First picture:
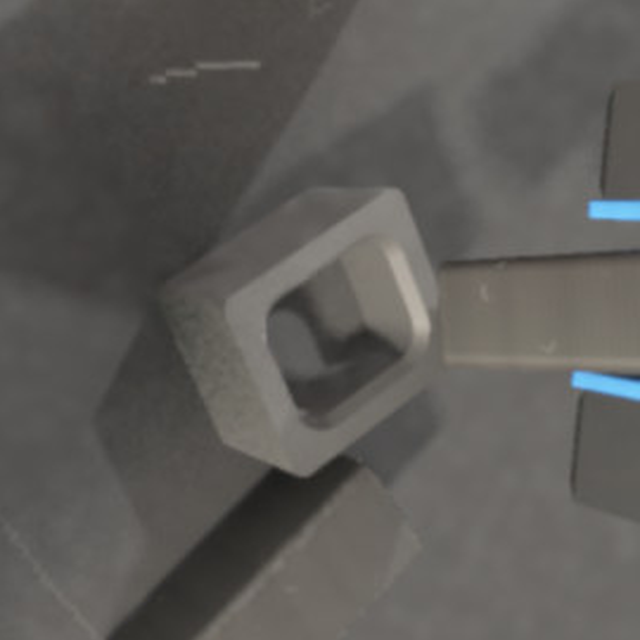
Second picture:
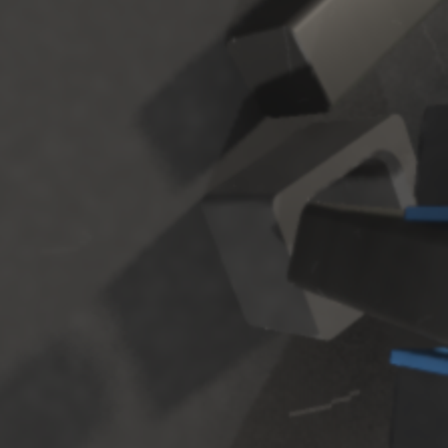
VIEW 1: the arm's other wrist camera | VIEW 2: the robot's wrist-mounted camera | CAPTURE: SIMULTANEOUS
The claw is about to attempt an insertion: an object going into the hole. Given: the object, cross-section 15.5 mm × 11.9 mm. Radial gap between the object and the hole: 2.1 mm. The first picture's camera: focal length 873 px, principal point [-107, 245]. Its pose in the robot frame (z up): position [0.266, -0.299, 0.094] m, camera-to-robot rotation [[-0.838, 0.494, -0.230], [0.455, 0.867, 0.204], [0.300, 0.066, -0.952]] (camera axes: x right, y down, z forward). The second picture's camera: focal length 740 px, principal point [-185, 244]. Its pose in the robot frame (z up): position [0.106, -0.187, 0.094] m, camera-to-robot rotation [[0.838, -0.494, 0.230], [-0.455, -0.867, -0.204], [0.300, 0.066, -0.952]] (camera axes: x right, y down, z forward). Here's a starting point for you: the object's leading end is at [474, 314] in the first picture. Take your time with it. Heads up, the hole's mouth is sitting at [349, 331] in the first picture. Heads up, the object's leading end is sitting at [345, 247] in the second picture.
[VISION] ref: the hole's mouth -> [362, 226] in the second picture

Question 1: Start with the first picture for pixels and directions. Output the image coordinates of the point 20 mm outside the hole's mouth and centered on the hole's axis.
[514, 364]
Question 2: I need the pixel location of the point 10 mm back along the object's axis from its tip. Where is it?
[577, 313]
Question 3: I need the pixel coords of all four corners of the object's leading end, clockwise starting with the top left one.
[435, 260], [505, 264], [512, 364], [441, 368]
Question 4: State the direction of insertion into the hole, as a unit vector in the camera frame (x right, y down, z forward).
[-0.30, -0.07, 0.95]
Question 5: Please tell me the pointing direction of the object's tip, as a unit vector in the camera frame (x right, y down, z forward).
[-0.51, 0.08, 0.86]
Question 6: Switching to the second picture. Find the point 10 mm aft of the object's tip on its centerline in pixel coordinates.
[406, 264]
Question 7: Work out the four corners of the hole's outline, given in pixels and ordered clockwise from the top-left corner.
[299, 211], [389, 148], [420, 240], [334, 305]
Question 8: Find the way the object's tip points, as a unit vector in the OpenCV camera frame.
[-0.07, -0.21, 0.98]
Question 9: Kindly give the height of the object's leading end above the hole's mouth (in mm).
6
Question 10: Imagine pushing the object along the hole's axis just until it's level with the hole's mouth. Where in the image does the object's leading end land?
[302, 244]
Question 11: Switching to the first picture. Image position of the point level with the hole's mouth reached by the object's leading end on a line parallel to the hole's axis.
[426, 307]
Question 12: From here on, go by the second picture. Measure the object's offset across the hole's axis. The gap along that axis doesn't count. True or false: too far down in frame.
True
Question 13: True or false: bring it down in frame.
False
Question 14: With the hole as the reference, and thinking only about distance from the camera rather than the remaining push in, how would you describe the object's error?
Closer to the camera than the target
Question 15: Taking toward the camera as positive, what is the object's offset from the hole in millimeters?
11 mm
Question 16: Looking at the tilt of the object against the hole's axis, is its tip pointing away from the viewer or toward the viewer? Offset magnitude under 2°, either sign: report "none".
away
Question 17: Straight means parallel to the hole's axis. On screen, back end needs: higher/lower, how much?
Higher, 8.9°
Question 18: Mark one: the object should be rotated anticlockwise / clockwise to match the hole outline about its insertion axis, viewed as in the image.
anticlockwise
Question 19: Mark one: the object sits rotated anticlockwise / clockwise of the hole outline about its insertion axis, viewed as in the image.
clockwise
